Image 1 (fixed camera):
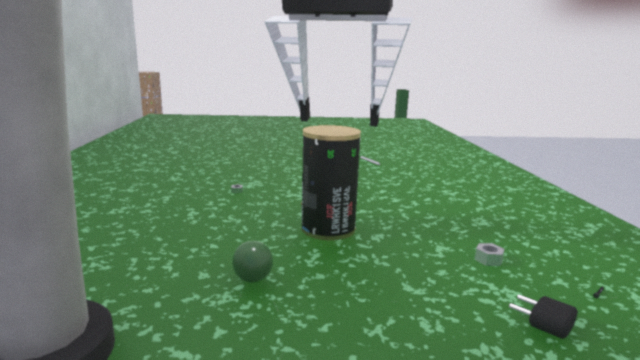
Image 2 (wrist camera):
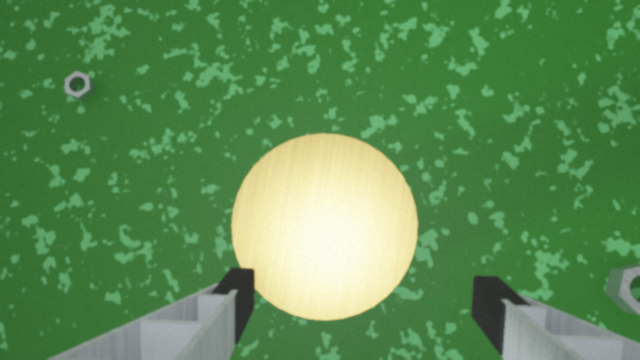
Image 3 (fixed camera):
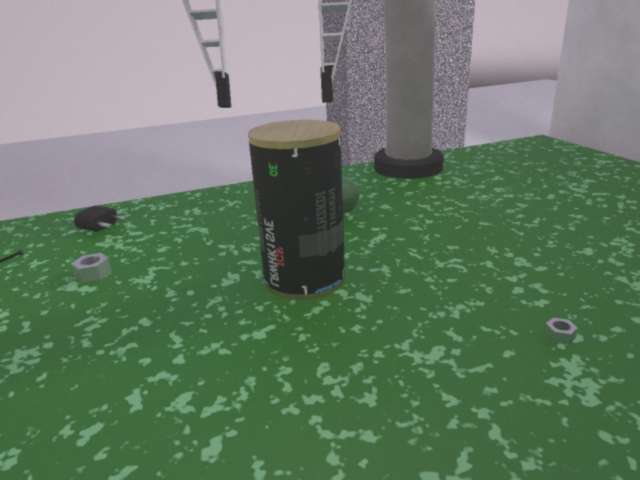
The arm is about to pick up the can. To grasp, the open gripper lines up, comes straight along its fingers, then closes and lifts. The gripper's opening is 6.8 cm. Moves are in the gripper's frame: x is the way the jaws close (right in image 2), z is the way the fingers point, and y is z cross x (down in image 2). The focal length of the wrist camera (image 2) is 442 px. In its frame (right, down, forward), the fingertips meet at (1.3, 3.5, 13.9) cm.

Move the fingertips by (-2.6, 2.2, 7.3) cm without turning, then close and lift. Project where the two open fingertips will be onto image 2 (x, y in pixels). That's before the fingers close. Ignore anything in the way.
(229, 279) and (369, 284)

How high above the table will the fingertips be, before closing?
6.0 cm

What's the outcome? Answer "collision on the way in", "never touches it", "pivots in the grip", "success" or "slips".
collision on the way in

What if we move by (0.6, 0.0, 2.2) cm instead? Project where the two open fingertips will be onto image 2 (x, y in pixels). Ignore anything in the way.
(281, 268) and (469, 275)

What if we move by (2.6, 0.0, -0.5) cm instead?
(337, 297) and (564, 305)

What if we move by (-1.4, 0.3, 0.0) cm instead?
(211, 296) and (426, 304)

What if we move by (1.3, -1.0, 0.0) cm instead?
(296, 258) and (515, 265)
